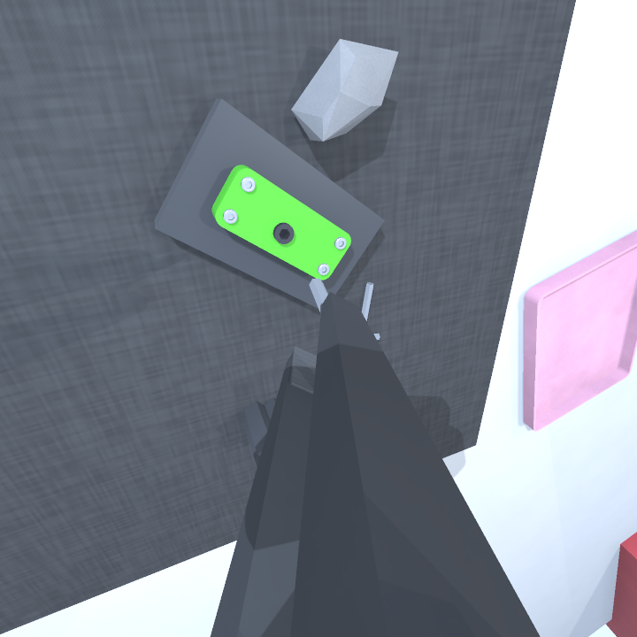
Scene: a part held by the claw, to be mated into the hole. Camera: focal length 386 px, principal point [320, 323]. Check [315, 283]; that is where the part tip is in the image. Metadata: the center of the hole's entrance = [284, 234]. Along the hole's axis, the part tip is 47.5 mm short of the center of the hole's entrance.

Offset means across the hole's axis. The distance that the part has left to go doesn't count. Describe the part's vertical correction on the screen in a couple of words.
Move it up

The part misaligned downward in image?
Yes

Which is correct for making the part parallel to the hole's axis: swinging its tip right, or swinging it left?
Left

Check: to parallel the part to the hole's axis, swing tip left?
Yes

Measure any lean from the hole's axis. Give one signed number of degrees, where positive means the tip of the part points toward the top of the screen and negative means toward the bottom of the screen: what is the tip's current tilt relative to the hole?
6

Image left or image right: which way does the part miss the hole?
Image left

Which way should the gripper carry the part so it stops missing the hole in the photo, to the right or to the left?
It should carry it to the right.

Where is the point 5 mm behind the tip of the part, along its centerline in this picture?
[319, 291]

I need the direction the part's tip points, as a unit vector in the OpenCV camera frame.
[-0.22, -0.58, 0.78]

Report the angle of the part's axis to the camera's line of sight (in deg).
33

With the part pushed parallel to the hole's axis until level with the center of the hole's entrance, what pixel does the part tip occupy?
[276, 240]

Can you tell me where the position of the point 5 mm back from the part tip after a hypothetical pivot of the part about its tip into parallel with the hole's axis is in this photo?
[321, 289]
